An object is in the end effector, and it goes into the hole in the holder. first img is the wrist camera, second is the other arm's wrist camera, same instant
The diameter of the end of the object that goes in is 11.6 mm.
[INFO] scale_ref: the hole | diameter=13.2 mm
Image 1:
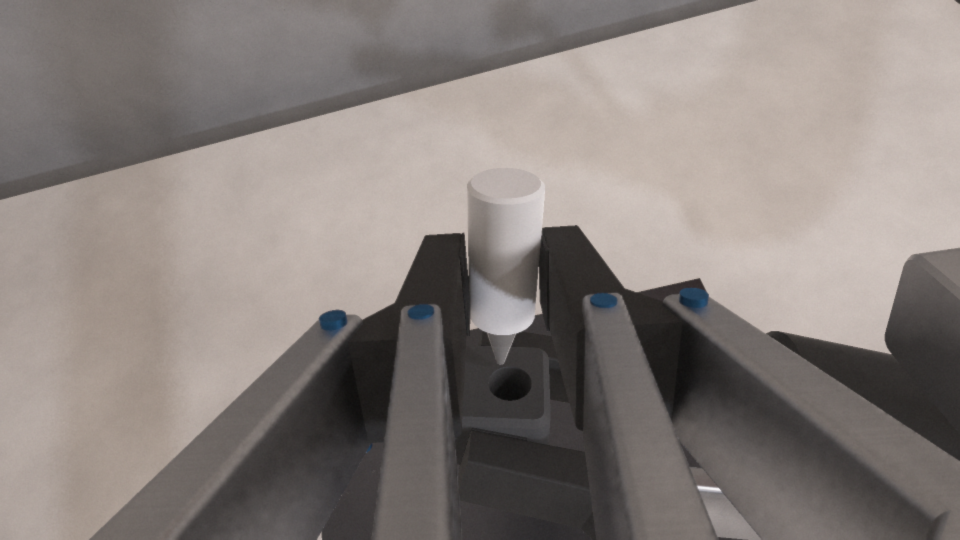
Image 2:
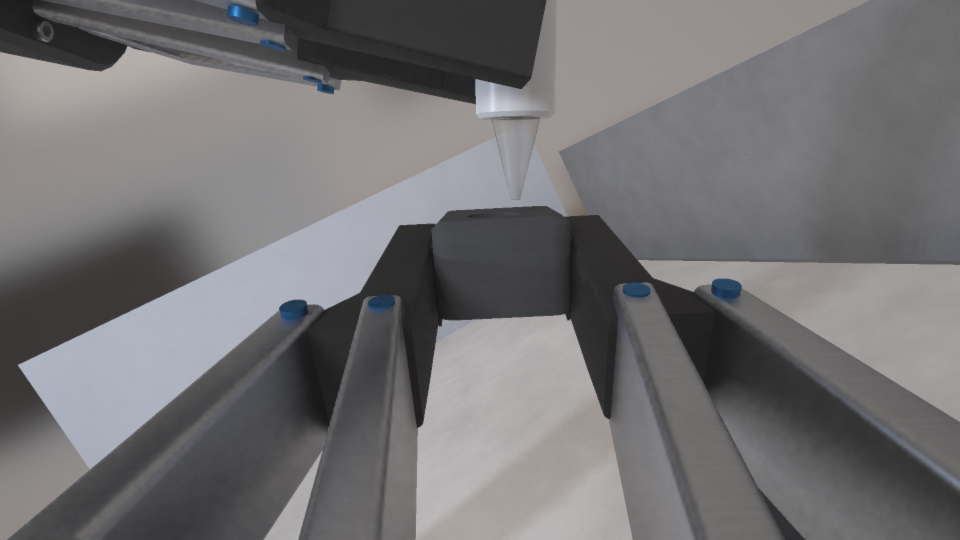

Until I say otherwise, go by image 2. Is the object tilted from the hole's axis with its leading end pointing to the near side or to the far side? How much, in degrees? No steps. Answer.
2° to the far side
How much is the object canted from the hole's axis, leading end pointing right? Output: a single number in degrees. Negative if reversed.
-2
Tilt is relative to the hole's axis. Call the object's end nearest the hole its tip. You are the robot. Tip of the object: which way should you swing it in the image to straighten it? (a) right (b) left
a
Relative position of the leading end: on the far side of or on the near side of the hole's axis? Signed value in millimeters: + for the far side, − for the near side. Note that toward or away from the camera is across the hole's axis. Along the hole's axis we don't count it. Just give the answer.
3.3
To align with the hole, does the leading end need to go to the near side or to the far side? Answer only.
Near side
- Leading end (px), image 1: [500, 362]
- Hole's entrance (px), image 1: [509, 383]
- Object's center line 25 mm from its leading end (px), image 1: [502, 298]
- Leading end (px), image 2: [515, 199]
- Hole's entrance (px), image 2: [494, 214]
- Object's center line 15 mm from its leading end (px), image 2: [515, 135]
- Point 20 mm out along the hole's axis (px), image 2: [490, 128]
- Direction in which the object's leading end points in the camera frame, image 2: [0.01, 0.97, 0.24]
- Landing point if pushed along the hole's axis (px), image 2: [516, 212]
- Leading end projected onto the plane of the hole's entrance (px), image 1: [500, 369]
